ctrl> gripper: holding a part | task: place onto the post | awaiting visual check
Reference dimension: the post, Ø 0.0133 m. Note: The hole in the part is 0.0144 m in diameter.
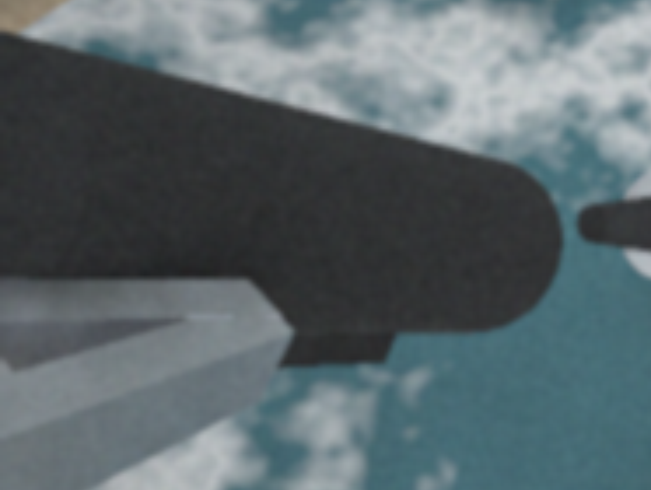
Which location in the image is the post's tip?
(591, 223)
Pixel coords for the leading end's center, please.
(478, 244)
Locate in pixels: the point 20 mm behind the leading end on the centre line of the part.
(321, 225)
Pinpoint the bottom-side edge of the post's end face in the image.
(591, 243)
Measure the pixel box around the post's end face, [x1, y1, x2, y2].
[576, 204, 606, 243]
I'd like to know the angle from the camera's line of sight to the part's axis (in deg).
32
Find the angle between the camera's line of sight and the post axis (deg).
45
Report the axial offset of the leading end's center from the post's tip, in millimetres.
9.1
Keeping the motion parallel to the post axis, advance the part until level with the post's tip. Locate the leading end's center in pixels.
(557, 243)
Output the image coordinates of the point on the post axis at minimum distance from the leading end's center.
(514, 222)
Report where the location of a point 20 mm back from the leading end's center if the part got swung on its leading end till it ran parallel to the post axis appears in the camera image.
(251, 247)
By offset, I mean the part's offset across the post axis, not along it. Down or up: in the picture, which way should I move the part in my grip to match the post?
up
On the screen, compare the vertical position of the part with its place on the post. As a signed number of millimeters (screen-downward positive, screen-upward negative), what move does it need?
-2.0 mm
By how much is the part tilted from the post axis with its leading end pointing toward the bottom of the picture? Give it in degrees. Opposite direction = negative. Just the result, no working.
5
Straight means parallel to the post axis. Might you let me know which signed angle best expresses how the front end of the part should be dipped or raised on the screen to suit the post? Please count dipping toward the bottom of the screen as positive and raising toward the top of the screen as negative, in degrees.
-5°
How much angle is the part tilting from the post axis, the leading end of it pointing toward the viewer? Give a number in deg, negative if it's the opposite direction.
-18
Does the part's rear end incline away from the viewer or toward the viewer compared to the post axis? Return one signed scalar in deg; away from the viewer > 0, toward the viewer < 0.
-18
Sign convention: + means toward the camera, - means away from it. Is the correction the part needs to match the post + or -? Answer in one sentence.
The correction is +.
